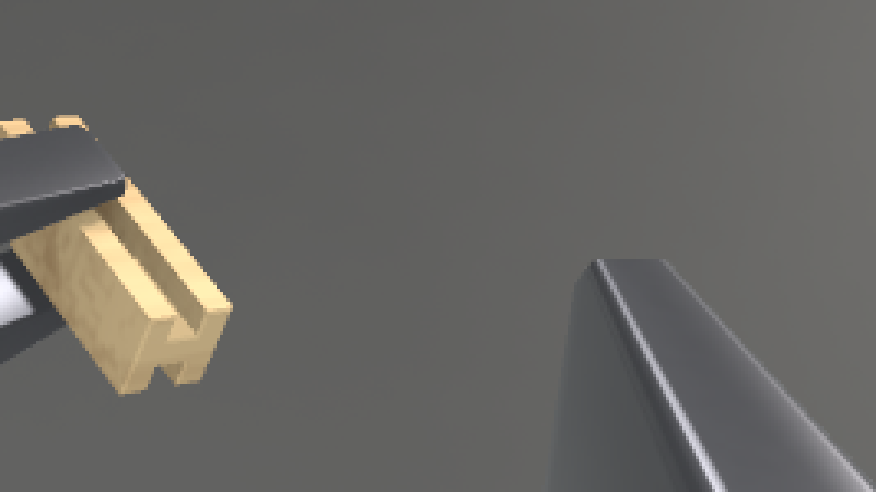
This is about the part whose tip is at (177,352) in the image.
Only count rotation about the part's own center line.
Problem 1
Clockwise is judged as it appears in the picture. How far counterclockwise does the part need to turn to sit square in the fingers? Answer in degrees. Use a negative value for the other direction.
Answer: +20
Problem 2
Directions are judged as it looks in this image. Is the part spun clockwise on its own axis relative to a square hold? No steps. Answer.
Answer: yes
